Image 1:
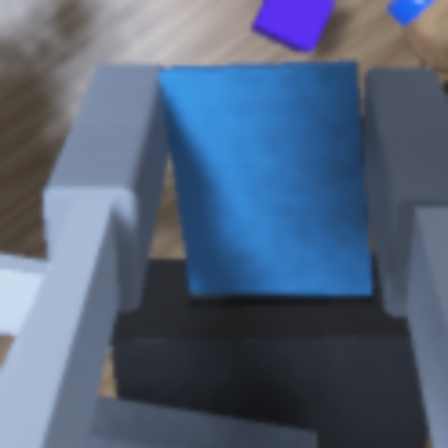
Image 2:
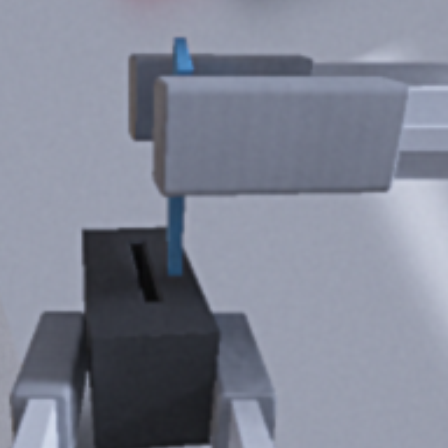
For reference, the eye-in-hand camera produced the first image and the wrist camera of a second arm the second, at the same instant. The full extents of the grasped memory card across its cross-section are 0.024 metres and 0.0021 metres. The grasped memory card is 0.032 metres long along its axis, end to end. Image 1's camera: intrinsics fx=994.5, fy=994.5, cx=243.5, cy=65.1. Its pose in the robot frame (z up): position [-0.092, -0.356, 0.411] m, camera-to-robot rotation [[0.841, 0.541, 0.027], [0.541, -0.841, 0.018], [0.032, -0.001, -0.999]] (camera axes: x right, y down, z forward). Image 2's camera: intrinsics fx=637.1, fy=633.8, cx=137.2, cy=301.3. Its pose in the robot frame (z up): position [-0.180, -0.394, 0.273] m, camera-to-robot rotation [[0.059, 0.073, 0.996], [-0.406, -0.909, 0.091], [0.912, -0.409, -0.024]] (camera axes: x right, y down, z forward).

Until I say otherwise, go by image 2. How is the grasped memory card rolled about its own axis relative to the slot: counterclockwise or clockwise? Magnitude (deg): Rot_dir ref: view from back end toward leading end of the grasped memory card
8 deg clockwise
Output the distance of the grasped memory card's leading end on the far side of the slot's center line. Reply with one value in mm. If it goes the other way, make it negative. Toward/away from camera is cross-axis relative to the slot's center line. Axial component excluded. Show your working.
Image 2: leading end at [173, 241], slot at [143, 268]
Image 1: leading end at [280, 290], slot at [280, 297]
Let g be the gap along the axis, d the offset away from image 2's camera, and s the offset to the right in image 2
s ≈ 5.1 mm
In image 2 it looks 4.8 mm out along the axis: 0.9 g + 0.44 d - 0.01 s = 4.8
In image 1 it looks 0.0 mm across the axis (right is positive): 0.99 d - 0.17 s = 0.0
Solving: g = 5.0 mm, d = 0.9 mm
=> 0.9
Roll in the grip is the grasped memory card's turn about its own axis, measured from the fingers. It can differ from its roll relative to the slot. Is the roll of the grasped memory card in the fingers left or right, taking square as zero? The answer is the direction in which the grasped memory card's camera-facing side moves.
Left
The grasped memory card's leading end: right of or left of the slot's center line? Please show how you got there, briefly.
Leading end at [173, 241], slot at [143, 268]
Gap along the axis ≈ 5.0 mm
Pushed straight in, it lands at [172, 267]
Its miss has a component of 28.4 px right
Scale that way ≈ 5.56 px/mm
Offset = 28.4 / 5.56 = 5.1 mm
=> Right
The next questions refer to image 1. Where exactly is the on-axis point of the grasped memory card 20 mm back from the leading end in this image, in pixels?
[266, 155]
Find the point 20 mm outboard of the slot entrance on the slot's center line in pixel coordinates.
[276, 170]
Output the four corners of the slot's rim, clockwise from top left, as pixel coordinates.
[193, 294], [368, 290], [370, 301], [192, 305]
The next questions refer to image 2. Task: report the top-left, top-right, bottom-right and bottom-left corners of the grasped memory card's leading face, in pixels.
[166, 213], [177, 213], [181, 275], [168, 275]
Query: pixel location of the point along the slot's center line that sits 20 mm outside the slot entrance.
[145, 159]
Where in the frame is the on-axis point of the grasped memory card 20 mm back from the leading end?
[178, 130]
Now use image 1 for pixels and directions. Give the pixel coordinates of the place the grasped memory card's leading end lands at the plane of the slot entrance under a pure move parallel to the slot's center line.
[281, 321]
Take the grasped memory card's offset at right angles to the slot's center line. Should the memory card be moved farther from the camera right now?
Yes
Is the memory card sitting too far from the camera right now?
No
